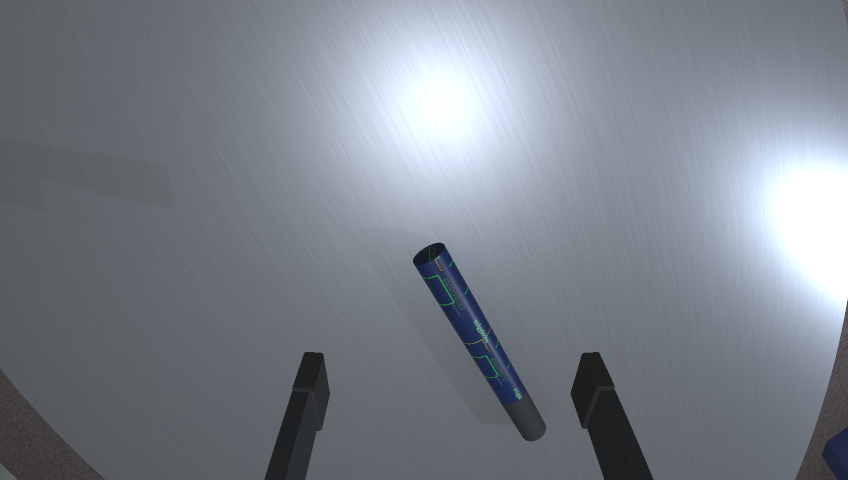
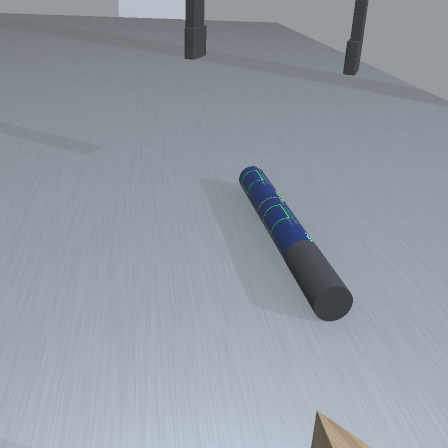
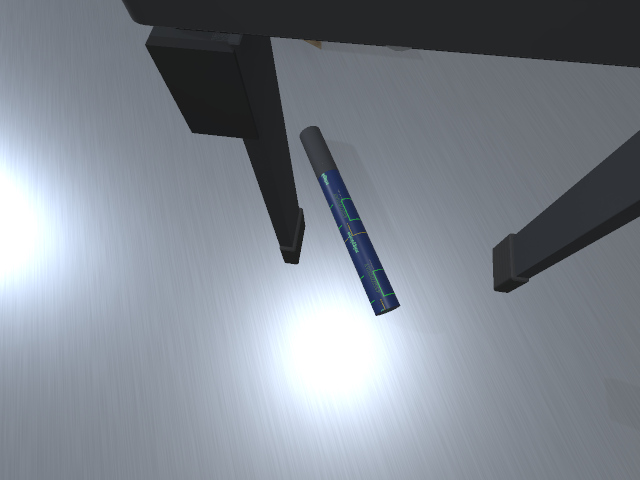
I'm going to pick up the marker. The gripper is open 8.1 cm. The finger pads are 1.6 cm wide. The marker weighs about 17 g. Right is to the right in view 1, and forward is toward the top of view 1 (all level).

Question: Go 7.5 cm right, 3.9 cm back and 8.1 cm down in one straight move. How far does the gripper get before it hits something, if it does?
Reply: About 9.1 cm
